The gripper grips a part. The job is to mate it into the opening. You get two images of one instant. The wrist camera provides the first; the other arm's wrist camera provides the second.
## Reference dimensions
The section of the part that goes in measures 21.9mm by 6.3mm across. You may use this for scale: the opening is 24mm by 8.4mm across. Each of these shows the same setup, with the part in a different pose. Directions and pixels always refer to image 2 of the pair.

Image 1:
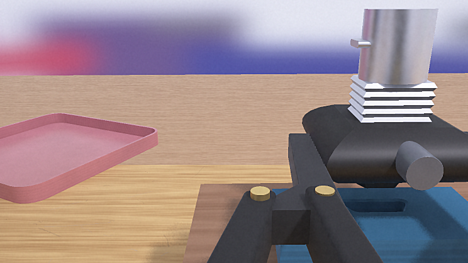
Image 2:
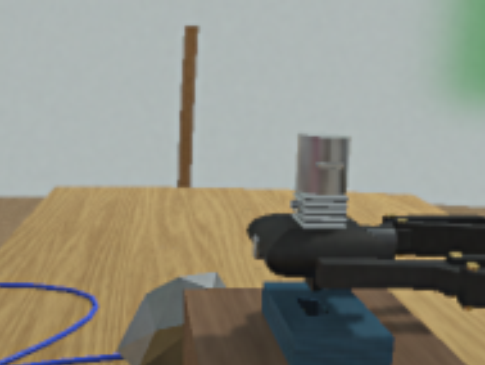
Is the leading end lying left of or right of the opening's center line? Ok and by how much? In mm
0.0 mm
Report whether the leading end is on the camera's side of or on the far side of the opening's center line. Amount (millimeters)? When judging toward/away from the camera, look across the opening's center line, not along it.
0.0 mm

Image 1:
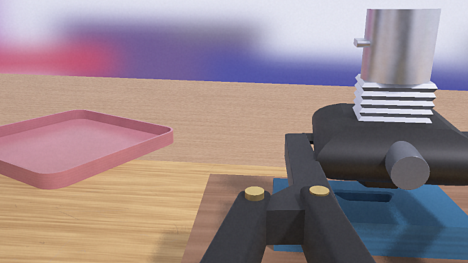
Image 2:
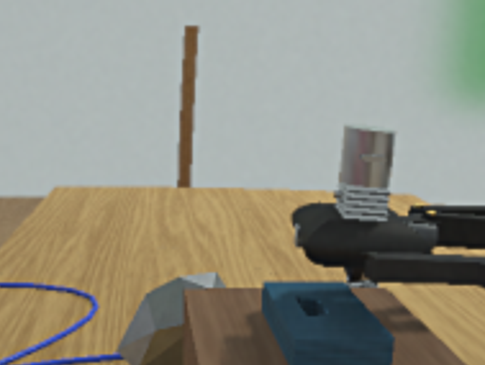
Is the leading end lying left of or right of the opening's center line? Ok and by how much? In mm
Right, 15.3 mm
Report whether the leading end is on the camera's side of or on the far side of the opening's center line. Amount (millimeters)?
Far side, 4.5 mm
